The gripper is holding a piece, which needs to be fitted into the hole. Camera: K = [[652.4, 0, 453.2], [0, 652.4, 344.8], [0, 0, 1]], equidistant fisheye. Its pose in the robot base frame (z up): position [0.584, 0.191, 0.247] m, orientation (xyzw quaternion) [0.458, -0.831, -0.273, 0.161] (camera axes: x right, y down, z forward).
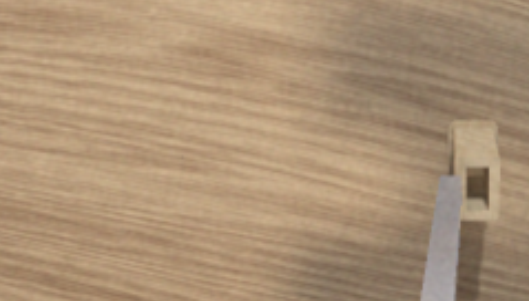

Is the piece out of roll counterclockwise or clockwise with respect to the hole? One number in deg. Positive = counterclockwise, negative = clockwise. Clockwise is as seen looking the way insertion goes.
-3

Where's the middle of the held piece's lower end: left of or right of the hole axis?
Left

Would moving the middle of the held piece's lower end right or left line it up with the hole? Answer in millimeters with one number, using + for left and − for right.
-9.5

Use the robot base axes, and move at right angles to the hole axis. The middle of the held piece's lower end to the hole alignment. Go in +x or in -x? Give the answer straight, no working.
-x

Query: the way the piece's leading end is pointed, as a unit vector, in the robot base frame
[-0.07, -0.02, -1.00]

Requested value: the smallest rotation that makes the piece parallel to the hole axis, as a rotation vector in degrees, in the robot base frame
[1, -4, 0]

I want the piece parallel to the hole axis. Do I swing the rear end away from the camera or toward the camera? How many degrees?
3 degrees away

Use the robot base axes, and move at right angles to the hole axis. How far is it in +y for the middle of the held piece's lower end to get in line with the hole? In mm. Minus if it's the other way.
-8.0

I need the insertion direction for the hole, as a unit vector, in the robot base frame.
[0.00, 0.00, -1.00]
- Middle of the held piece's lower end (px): (450,198)
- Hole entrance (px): (477,189)
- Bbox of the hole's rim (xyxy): [465, 166, 489, 211]
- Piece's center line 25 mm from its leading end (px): (447,228)
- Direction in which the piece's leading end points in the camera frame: [0.03, -0.56, 0.83]
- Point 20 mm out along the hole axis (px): (480,213)
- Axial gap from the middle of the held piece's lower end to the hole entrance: 8.2 mm
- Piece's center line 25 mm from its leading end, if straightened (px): (451,231)
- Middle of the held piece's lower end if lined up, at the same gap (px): (478,198)
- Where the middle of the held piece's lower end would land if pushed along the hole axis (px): (450,188)
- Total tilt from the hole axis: 4 degrees
